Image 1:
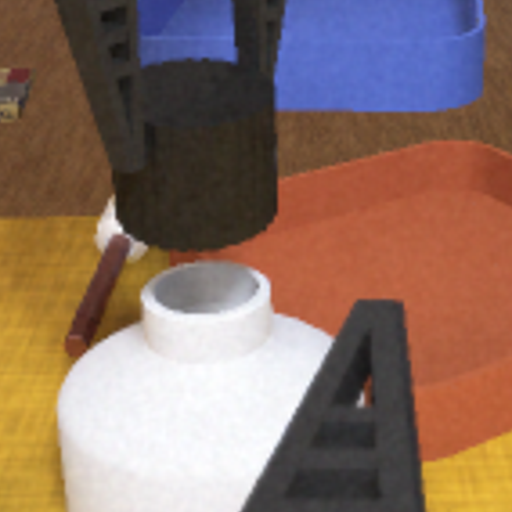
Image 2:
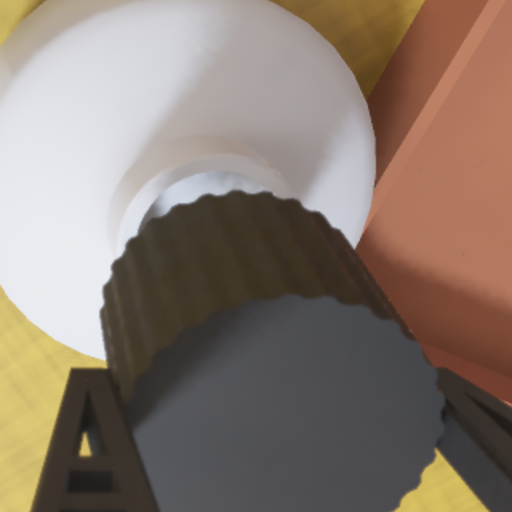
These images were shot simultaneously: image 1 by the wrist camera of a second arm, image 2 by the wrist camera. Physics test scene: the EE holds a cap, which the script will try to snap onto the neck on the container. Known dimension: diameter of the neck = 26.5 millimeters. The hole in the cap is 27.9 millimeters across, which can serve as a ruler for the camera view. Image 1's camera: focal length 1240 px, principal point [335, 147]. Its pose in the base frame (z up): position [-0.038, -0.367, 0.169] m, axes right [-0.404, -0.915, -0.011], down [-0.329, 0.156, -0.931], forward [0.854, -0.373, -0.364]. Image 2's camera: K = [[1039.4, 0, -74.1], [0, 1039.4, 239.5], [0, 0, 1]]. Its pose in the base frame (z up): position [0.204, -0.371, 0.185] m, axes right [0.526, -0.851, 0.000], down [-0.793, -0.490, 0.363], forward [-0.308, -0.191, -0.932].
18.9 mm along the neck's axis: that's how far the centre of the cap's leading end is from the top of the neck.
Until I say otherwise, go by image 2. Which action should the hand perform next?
Tilt the cap's back end 4° to the right and 4° toward the top of the picture, pivoting on its leading end. Shift the cap 0.0026 m to the right and 0.0010 m toward the top of the picture. Then push it straight on.
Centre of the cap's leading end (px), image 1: [196, 209]
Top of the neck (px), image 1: [206, 288]
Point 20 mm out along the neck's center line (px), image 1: [201, 199]
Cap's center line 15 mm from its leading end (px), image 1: [193, 141]
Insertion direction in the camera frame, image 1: [0.01, 0.93, 0.36]
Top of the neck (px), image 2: [212, 245]
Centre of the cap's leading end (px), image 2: [229, 308]
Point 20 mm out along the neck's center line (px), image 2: [254, 305]
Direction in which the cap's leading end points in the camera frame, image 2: [0.07, -0.43, 0.90]
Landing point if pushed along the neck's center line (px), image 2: [193, 251]
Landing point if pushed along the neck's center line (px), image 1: [201, 294]
